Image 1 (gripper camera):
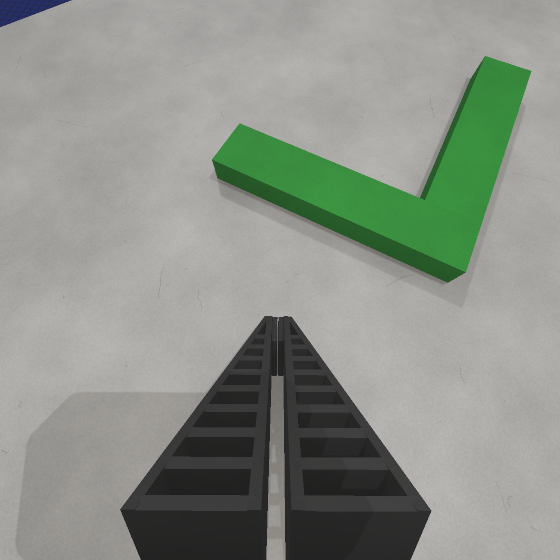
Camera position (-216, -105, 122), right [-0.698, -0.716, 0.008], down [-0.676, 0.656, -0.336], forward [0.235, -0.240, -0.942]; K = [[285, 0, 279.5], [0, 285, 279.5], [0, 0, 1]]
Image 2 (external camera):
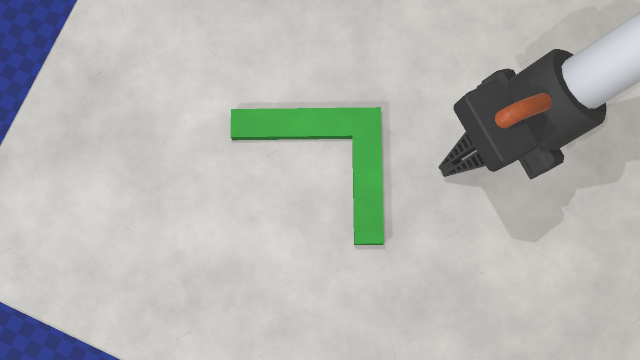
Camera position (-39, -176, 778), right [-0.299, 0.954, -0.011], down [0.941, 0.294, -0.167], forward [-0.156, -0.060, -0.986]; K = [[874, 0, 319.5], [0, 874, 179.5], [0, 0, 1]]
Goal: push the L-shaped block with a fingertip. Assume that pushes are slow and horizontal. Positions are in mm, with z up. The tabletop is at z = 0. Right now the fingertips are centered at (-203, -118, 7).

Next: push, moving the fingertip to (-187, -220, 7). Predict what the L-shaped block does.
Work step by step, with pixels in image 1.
The push goes from (277, 333) to (403, 167).
In image 1, it goes mostly up.
The center of mass is at (405, 169).
The push's line passes through the center of mass.
Pushing up, through the center of mass, slides it with almost no turn.
Answer: It slides along with almost no turn.
